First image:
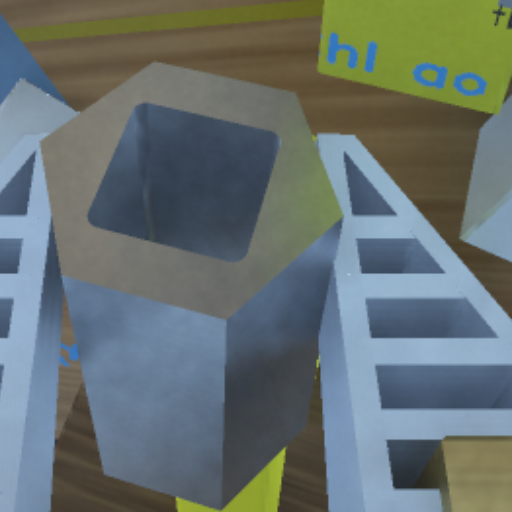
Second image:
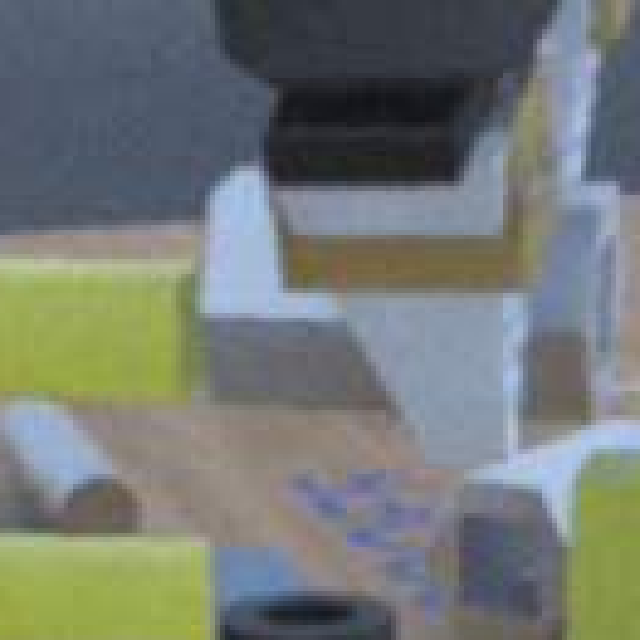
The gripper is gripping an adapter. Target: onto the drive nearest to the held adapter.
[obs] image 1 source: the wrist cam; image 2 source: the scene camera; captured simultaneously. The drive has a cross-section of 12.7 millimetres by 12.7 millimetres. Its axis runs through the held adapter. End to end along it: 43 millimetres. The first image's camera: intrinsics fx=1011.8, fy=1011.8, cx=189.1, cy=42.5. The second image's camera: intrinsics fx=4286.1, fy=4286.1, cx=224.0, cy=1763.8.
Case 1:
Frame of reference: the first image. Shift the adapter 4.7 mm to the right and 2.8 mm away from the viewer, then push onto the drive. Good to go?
Yes. It's already straight, so go ahead.
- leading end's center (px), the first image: [193, 394]
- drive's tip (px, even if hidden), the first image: [233, 380]
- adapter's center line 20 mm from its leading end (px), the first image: [190, 309]
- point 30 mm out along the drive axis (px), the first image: [237, 252]
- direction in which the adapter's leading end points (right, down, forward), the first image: [0.01, 0.67, 0.74]
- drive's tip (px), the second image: [191, 331]
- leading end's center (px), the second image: [223, 286]
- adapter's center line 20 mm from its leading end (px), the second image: [401, 294]
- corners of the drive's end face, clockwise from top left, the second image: [176, 282], [203, 261], [206, 378], [179, 402]
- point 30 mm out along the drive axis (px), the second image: [459, 336]
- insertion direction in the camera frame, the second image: [-0.97, -0.09, 0.21]
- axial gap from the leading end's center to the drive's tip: 3.0 mm
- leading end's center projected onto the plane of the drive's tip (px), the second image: [197, 286]
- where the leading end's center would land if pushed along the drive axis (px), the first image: [193, 404]
